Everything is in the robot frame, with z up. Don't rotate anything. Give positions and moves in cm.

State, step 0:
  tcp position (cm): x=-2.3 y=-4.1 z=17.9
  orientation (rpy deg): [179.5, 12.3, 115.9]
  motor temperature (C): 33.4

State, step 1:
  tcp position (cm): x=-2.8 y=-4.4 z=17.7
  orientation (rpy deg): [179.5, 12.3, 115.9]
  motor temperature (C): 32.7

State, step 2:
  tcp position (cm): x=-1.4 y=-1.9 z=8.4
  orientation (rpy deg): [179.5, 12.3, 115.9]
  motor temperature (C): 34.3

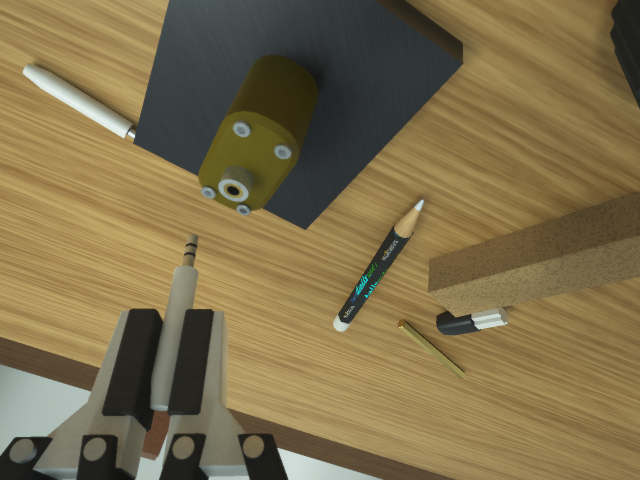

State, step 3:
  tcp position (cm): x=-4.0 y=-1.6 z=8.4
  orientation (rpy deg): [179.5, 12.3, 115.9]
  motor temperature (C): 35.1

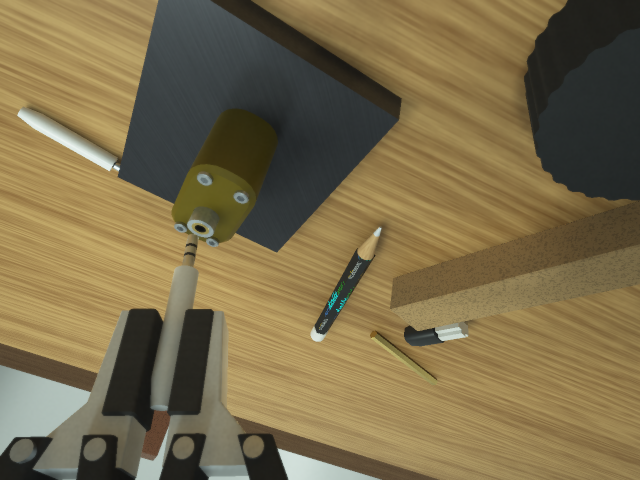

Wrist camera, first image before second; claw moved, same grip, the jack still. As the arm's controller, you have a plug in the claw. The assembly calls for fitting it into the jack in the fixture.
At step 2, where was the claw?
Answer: x=-1.4 y=-1.9 z=8.4
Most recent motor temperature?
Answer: 35.1 C
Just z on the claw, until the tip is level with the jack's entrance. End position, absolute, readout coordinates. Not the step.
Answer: x=-4.0 y=-1.6 z=7.9
